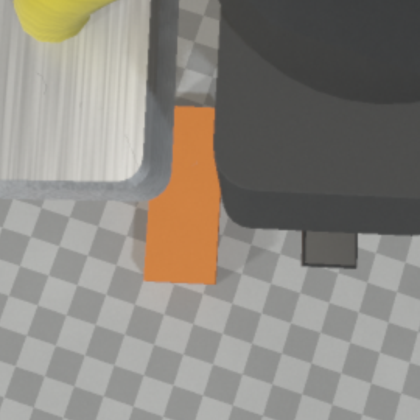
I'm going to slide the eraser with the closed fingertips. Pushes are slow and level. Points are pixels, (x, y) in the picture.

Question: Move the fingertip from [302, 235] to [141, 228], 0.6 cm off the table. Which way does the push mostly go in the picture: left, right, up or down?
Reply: left

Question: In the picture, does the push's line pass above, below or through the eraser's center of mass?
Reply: Below it

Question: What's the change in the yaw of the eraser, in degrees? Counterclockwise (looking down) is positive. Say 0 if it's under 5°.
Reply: -46
